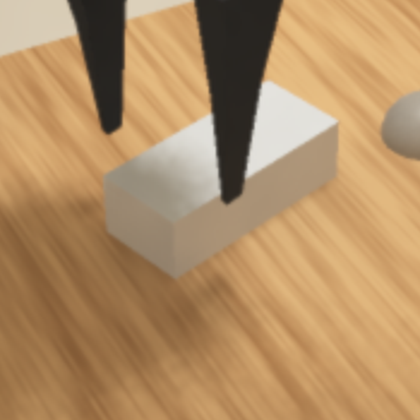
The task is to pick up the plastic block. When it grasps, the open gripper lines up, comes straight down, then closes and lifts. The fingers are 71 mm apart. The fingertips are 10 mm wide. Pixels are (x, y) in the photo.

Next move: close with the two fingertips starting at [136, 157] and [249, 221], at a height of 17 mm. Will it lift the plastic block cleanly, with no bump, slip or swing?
Yes.
